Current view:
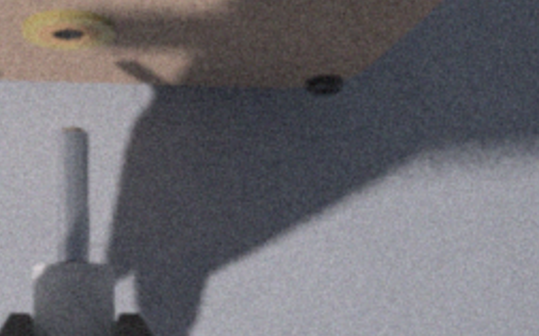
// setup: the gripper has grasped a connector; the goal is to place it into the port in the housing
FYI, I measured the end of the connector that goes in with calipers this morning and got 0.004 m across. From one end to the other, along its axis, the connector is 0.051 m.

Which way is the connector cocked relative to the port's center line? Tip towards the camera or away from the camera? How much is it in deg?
away, 0.6°
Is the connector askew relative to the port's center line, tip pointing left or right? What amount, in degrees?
left, 0.9°
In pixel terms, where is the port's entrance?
[68, 34]
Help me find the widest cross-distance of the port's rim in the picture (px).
32 px
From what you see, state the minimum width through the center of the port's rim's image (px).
11 px
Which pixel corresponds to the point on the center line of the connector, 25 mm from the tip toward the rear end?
[74, 322]
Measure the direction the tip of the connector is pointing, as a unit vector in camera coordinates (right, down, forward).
[-0.01, -0.95, 0.30]
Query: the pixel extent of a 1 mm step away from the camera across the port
2.6
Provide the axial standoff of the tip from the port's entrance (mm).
13 mm
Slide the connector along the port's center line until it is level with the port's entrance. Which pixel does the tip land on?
[73, 35]
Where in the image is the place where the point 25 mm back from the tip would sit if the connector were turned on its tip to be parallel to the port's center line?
[71, 322]
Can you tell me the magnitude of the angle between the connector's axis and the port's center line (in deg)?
1.0°
